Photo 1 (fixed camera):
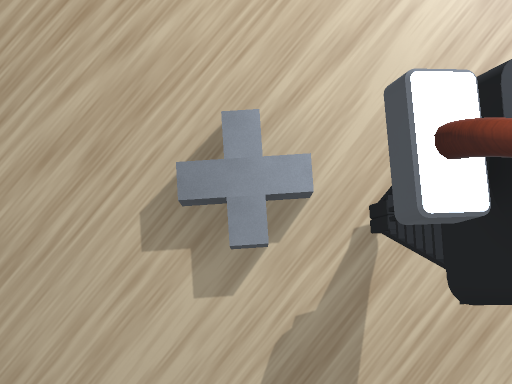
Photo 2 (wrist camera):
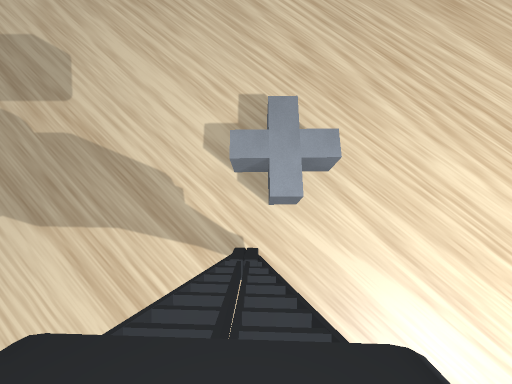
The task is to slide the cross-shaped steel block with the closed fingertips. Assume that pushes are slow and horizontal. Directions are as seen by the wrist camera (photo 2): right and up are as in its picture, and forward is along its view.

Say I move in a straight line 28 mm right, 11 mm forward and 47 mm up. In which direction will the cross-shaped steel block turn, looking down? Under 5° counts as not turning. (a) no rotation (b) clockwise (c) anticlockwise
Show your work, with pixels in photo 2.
The push goes from [246, 256] to [284, 189].
In photo 2, it goes mostly up.
The center of mass is at [282, 151].
The push's line passes right of the center of mass.
Pushing up, right of the center of mass, turns it counterclockwise.
Answer: c

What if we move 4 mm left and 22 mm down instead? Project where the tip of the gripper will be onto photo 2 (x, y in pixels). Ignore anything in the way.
[240, 287]
